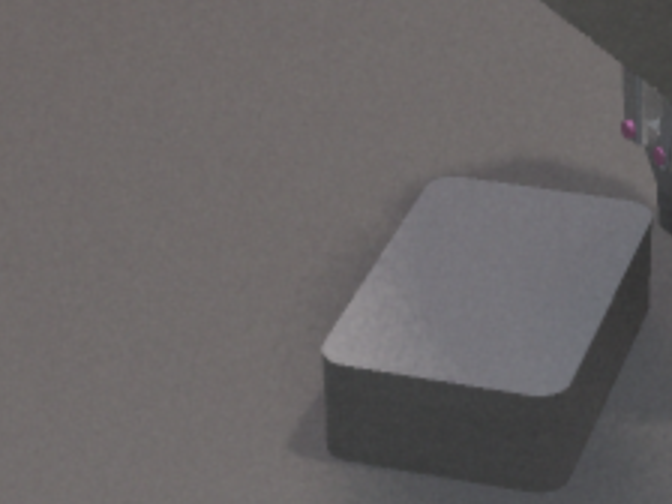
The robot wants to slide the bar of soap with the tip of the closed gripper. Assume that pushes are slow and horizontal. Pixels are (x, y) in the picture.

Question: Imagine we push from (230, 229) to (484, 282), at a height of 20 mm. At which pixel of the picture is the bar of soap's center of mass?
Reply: (494, 326)

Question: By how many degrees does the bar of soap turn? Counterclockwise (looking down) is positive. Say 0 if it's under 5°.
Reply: -11
